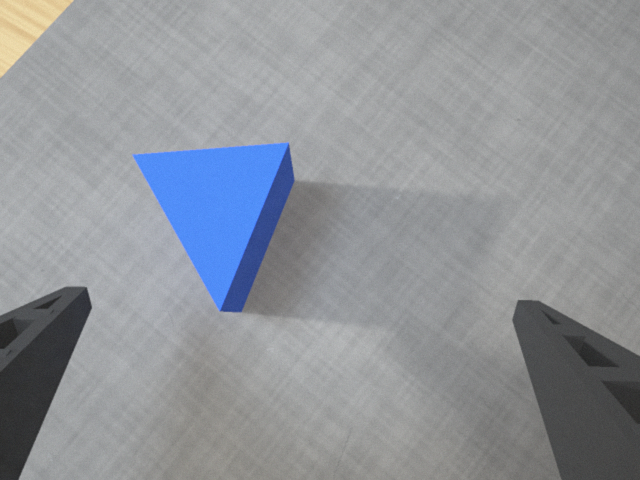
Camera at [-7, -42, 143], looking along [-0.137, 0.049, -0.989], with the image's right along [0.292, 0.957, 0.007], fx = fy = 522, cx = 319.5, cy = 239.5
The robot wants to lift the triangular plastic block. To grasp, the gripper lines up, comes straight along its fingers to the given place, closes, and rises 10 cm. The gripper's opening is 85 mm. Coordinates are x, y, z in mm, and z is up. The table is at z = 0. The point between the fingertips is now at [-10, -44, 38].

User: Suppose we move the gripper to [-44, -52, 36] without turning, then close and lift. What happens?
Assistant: A finger catches its edge, and pushes it aside.

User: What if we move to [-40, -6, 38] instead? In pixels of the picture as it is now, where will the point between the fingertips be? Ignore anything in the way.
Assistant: [434, 113]

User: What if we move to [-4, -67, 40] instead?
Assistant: [196, 368]

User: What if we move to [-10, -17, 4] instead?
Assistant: [403, 276]

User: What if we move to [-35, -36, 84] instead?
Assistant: [299, 77]

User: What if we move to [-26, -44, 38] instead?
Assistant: [279, 227]
